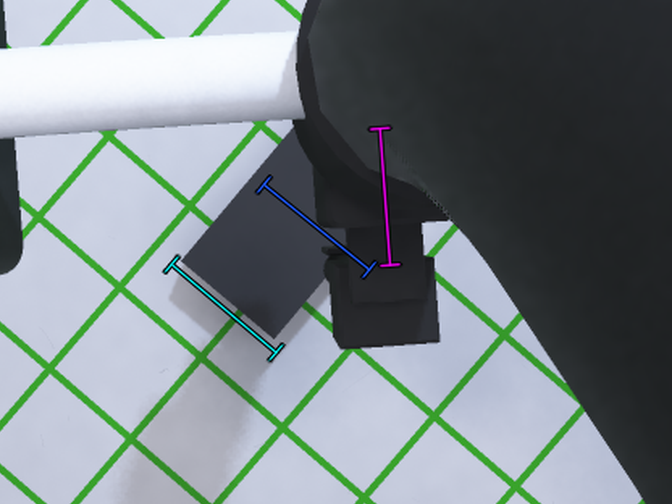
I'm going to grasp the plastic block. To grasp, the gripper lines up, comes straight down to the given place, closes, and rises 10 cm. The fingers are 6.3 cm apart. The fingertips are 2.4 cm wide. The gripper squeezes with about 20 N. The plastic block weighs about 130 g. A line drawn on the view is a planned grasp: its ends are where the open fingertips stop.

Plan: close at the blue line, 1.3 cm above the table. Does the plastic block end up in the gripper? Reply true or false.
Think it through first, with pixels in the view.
Open fingertips: [263, 184] and [369, 269]
Way in: a finger hits the plastic block at [245, 201].
Answer: false
